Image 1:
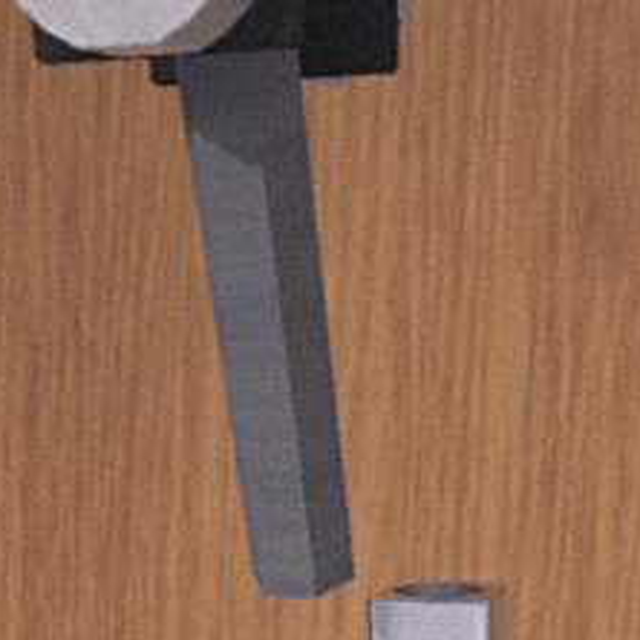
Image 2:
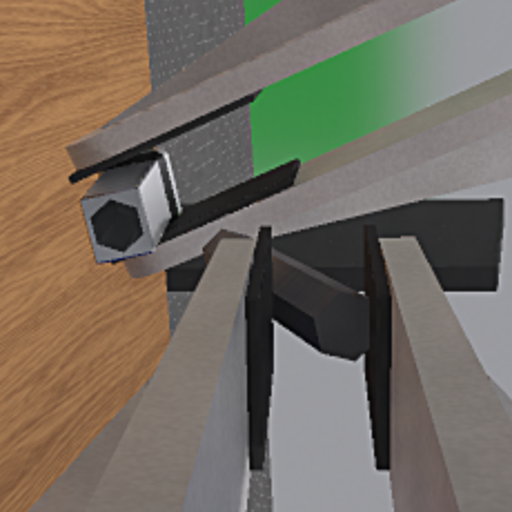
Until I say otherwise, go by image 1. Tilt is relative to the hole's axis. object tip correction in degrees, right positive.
-4

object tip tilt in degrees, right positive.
4

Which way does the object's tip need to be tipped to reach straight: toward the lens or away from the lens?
Toward the lens, by 18°.

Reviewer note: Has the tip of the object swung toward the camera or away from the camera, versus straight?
The tip has swung 18° away from the camera.

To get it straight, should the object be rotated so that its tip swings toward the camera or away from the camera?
Toward the camera

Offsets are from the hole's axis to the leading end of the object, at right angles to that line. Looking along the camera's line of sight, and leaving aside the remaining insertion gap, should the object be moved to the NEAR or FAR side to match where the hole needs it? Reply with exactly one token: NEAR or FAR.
FAR

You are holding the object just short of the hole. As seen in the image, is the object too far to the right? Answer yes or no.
No
